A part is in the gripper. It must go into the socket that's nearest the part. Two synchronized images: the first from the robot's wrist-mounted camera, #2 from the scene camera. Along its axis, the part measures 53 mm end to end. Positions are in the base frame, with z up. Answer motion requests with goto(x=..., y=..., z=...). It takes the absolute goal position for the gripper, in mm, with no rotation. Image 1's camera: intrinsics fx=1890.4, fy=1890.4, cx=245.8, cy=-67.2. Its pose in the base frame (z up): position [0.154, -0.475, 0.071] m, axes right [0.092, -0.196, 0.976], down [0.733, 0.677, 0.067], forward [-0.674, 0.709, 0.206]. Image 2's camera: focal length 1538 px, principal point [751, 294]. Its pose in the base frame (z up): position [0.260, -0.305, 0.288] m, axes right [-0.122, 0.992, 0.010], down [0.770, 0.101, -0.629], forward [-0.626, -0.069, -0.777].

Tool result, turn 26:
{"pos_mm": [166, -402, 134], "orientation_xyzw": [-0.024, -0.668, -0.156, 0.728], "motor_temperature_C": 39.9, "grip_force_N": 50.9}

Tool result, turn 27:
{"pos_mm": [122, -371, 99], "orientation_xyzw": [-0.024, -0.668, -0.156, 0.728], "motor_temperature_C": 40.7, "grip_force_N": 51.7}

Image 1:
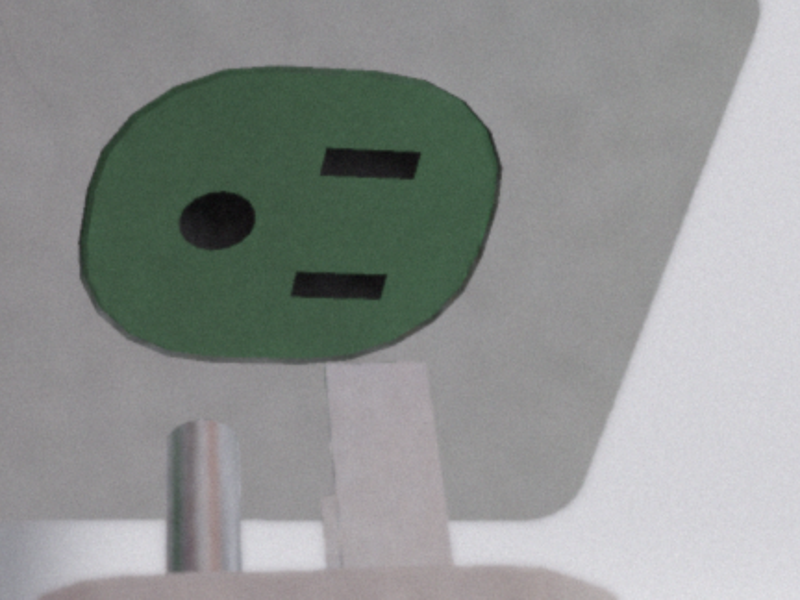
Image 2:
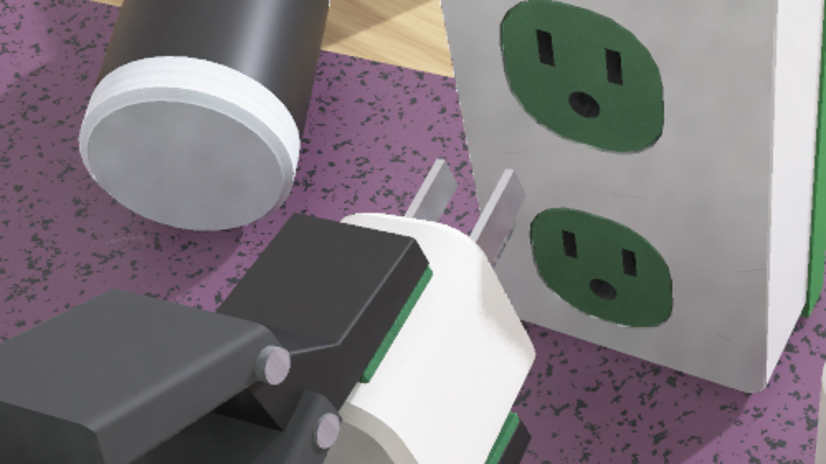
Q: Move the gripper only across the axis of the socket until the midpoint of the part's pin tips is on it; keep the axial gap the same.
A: goto(x=123, y=-367, z=104)

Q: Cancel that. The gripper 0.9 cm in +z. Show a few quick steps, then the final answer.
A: Now at [122, -371, 99]
Move by [0, 0, 9]
x: 122 + 0 = 122
y: -371 + 0 = -371
z: 99 + 9 = 108
So: goto(x=122, y=-371, z=108)
